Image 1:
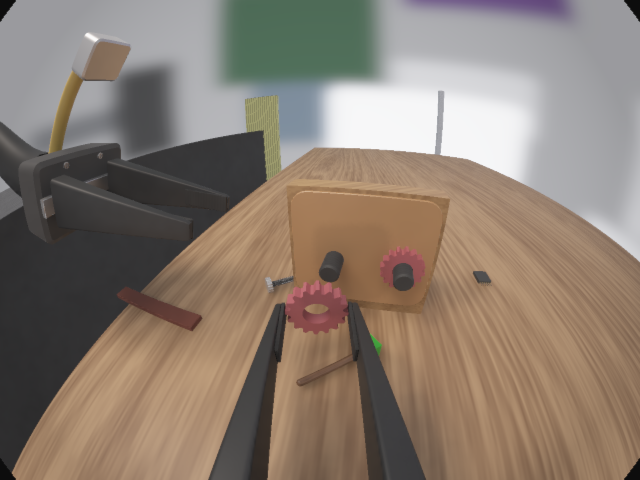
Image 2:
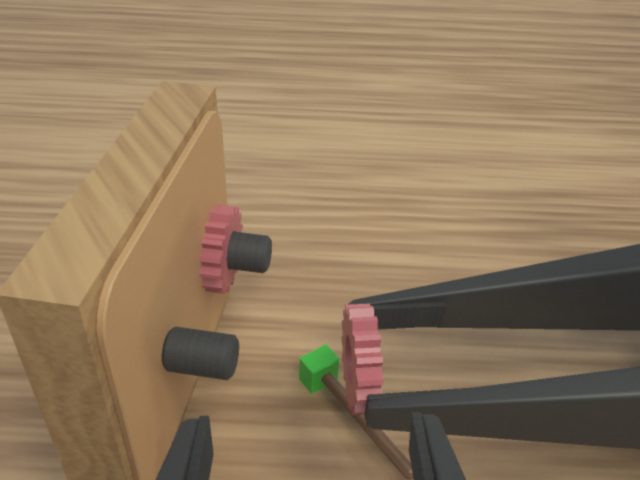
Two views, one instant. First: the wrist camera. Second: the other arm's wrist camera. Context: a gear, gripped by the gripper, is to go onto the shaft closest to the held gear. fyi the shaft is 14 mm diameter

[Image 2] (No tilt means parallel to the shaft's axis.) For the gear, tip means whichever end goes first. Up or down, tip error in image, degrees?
Down 11.3°
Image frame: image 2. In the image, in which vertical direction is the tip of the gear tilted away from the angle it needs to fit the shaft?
Down
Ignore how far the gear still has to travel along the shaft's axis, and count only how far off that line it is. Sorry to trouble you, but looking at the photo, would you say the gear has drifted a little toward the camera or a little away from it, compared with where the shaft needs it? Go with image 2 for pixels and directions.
toward
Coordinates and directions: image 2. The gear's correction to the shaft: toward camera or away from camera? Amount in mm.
Away from camera, 3.2 mm.
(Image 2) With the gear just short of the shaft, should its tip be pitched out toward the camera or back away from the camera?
Back away from the camera
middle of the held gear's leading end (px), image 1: (316, 304)
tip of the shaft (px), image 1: (328, 275)
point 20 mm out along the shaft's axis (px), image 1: (321, 294)
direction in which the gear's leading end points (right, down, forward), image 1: [-0.01, -0.46, 0.89]
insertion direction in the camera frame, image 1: [0.25, -0.45, 0.86]
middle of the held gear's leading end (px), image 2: (348, 359)
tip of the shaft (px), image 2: (234, 357)
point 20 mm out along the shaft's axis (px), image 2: (299, 367)
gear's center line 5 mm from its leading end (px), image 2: (365, 358)
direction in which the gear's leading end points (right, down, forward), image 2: [-0.99, 0.04, -0.10]
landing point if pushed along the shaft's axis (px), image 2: (234, 343)
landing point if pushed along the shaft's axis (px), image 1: (330, 268)
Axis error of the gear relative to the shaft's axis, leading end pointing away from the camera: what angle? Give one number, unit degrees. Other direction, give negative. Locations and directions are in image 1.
4.3
